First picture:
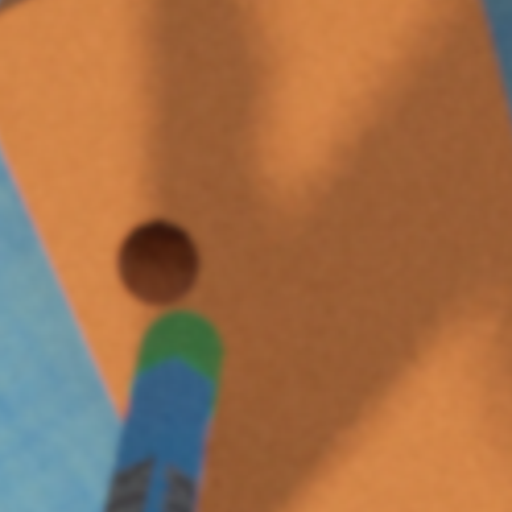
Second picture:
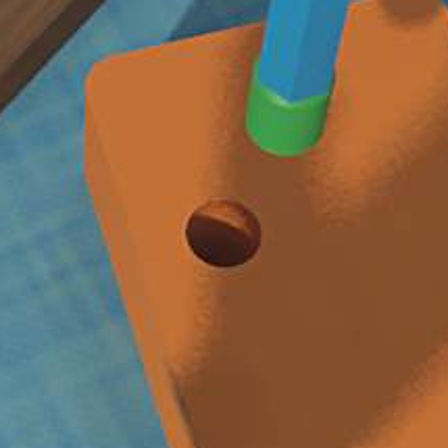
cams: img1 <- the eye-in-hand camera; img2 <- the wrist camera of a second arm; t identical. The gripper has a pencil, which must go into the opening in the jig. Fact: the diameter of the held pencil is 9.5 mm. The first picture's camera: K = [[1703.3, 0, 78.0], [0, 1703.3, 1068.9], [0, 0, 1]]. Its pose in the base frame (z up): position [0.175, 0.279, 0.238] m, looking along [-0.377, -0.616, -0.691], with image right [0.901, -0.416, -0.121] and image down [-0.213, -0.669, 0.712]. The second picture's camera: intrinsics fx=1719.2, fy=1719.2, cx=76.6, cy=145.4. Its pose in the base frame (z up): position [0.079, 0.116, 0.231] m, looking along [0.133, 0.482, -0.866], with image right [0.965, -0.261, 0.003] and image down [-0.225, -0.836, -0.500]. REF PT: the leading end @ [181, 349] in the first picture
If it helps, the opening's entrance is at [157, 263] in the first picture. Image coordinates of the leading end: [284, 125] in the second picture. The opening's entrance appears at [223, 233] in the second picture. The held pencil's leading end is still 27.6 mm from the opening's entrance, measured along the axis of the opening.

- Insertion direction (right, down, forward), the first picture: [0.12, -0.71, 0.69]
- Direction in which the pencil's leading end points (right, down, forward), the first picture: [0.12, -0.71, 0.69]
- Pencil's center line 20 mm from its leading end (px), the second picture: [302, 34]
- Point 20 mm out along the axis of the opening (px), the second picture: [236, 160]
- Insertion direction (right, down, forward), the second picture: [0.00, 0.50, 0.87]
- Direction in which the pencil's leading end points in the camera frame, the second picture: [0.00, 0.50, 0.87]
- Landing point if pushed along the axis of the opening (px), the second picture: [262, 230]
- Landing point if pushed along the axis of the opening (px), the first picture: [199, 253]

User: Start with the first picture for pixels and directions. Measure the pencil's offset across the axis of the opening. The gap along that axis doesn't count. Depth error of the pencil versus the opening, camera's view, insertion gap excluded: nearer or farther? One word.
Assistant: nearer

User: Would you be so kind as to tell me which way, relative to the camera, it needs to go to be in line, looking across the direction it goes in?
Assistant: Away from the camera

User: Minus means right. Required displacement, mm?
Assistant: 4.7 mm

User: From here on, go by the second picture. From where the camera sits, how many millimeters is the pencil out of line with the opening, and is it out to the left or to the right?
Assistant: 5.0 mm, to the right

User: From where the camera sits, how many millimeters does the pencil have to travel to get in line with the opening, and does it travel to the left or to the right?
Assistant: 5.0 mm, to the left

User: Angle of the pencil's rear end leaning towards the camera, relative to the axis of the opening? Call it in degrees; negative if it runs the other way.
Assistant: 0
